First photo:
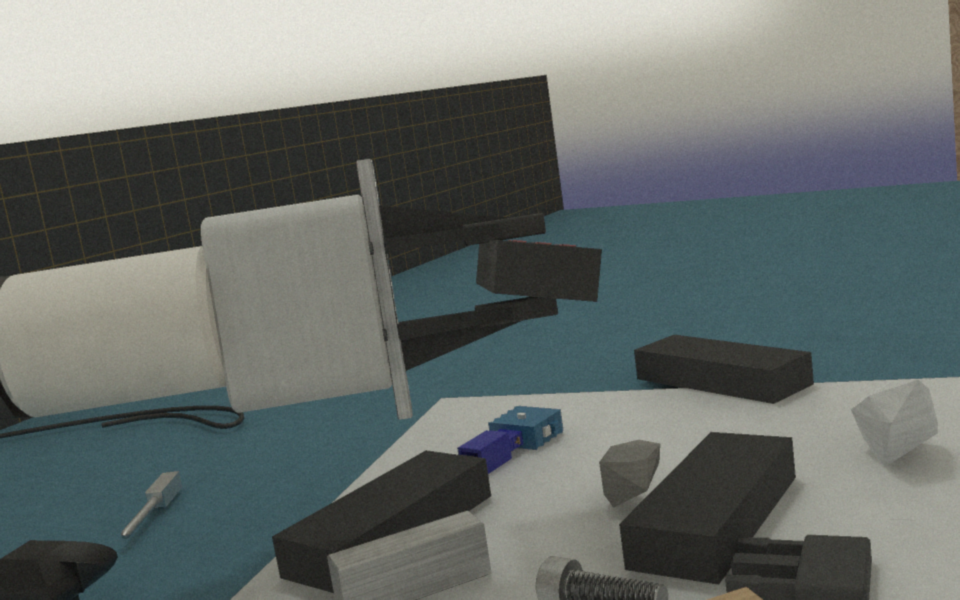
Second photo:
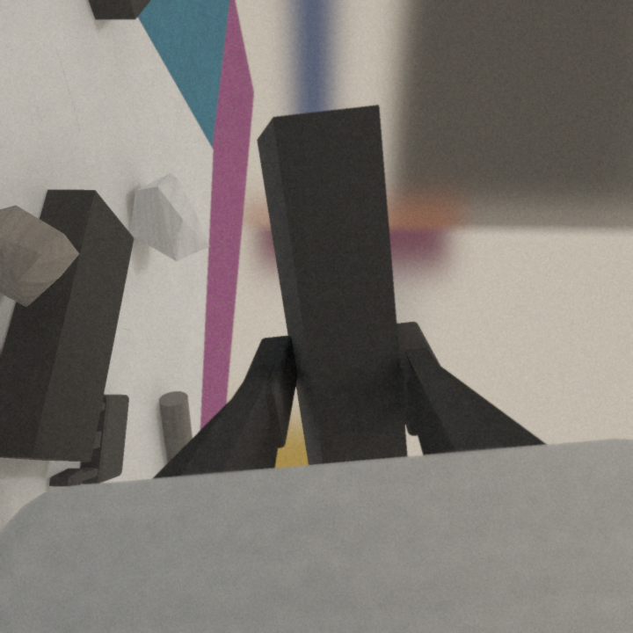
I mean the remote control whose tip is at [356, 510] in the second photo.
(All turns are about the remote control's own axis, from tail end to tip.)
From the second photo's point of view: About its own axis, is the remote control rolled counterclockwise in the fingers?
yes
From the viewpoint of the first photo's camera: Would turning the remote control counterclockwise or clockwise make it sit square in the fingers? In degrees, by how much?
counterclockwise, 14°
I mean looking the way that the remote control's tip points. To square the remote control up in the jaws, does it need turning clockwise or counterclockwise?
clockwise
